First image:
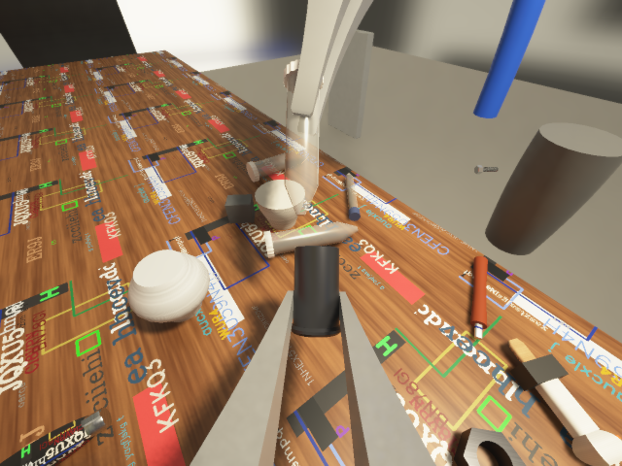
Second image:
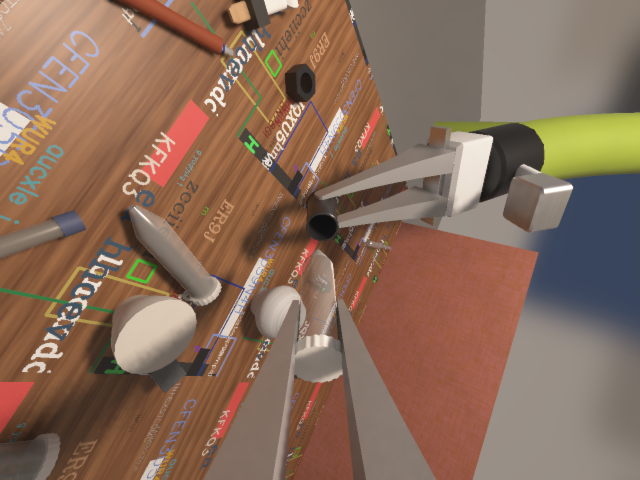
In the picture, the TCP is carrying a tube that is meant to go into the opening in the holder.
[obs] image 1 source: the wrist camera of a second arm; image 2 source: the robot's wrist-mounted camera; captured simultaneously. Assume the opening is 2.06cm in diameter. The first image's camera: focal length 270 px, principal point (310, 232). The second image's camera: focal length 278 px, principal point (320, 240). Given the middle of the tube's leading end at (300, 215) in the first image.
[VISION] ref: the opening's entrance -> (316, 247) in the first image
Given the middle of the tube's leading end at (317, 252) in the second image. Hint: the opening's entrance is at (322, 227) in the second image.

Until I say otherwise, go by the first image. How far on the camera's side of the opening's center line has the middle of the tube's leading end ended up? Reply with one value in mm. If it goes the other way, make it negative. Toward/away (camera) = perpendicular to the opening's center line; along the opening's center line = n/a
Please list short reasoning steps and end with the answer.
The first image: tip at (300, 215), opening at (316, 247)
The second image: tip at (317, 252), opening at (322, 227)
Let g be the gap along the axis, d the offset away from the first image's camera, and s the offset to the right in the first image
s ≈ -9.1 mm
In the first image it looks 17.7 mm out along the axis: 1.0 g - 0.08 d = 17.7
In the second image it looks -3.9 mm across the axis (right is positive): -1.0 d - 0.07 s = -3.9
Solving: g = 18.1 mm, d = 4.5 mm
Final answer: -4.5
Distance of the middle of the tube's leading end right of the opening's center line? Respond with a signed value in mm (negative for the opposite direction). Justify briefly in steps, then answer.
Tip at (300, 215), opening at (316, 247)
Gap along the axis ≈ 18.1 mm
Pushed straight in, it lands at (299, 247)
Its miss has a component of 17.0 px left
Scale that way ≈ 1.86 px/mm
Offset = 17.0 / 1.86 = 9.1 mm
Final answer: -9.1
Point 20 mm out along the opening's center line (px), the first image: (317, 210)
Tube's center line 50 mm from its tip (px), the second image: (318, 304)
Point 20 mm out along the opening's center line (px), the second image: (323, 241)
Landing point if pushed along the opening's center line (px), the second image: (317, 239)
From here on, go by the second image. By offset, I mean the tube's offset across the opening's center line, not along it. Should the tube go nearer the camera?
Yes
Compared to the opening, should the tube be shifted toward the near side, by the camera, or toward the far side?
Toward the near side, 9.5 mm.
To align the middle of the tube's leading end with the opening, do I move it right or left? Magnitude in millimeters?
Right, 3.7 mm
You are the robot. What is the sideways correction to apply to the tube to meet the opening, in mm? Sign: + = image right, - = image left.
+3.7 mm
